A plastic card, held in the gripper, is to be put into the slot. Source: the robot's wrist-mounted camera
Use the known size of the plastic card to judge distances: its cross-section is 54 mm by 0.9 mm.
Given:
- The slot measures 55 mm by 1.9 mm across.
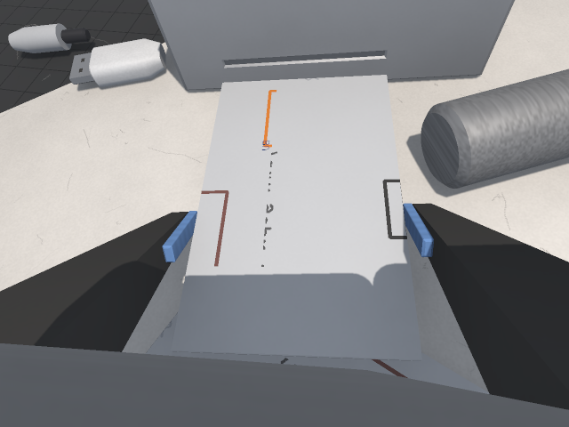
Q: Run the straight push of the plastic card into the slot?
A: Yes. It's lined up and straight, so guide it straight in.

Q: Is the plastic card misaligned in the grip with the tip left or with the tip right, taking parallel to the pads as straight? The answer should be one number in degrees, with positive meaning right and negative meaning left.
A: 2
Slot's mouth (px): (302, 59)
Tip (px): (302, 79)
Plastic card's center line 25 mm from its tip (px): (300, 137)
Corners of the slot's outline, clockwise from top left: (225, 61), (383, 52), (383, 57), (226, 66)
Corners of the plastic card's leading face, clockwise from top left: (226, 81), (382, 74), (381, 76), (227, 84)
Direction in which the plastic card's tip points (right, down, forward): [0.05, -0.87, 0.49]
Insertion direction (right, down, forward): [0.04, -0.87, 0.49]
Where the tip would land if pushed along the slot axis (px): (302, 59)
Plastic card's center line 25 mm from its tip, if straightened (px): (301, 137)
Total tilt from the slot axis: 1°
